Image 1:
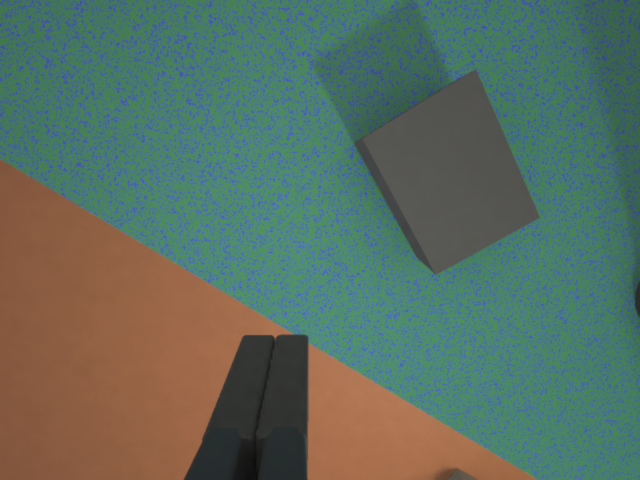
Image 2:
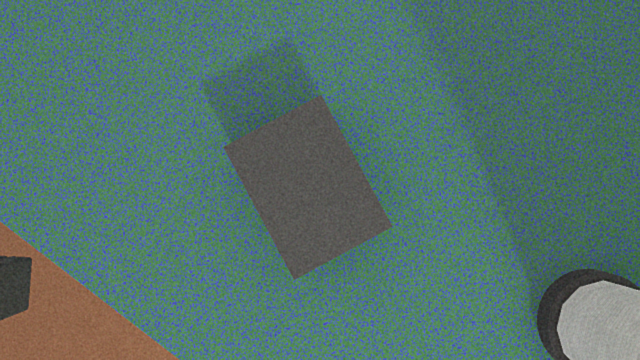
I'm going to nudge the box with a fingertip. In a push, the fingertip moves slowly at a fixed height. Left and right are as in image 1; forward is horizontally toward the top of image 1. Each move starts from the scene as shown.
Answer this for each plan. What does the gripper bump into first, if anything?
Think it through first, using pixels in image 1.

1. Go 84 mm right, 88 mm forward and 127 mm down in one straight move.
Path of the gripper's tip: [276, 366] to [431, 108]
Height above the table: 193 mm to 66 mm
Nothing is in the way.
Answer: Nothing

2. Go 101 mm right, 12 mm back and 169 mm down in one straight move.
Path of the gripper's tip: [276, 366] to [424, 248]
Height above the table: 193 mm to 24 mm
After 172 mm, a finger hits the box at [429, 242].
Answer: The box

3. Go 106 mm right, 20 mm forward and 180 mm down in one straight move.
Path of the gripper's tip: [276, 366] to [428, 207]
Height above the table: 193 mm to 13 mm
After 172 mm, a finger hits the box at [416, 205].
Answer: The box
